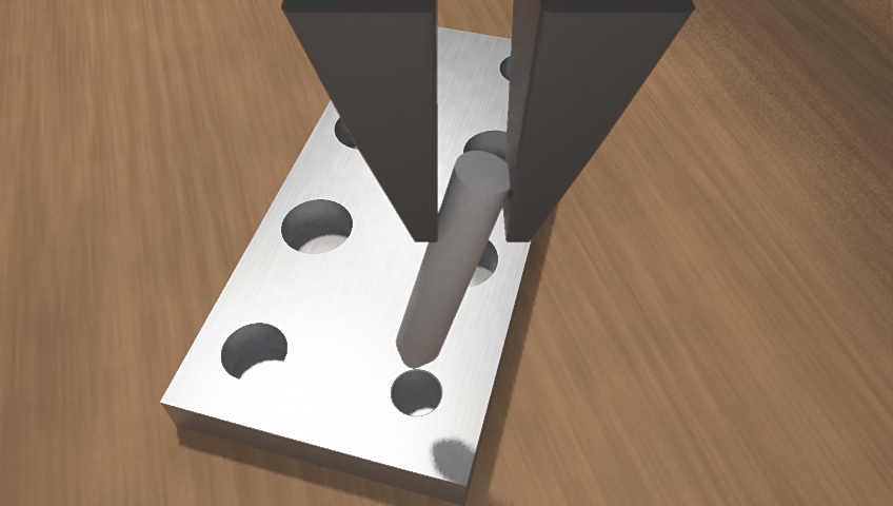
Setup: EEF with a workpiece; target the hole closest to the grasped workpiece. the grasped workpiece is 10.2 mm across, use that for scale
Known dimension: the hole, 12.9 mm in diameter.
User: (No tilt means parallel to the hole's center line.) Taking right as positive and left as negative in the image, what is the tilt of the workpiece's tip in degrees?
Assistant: -13.5°
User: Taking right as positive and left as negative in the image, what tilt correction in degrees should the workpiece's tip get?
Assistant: 13.5°
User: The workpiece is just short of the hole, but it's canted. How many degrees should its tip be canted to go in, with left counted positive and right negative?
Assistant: -13.5°
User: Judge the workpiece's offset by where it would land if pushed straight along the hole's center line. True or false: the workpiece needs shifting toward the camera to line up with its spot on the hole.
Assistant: False
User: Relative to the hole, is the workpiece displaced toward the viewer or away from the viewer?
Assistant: Toward the viewer
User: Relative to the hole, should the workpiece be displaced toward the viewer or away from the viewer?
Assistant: Away from the viewer
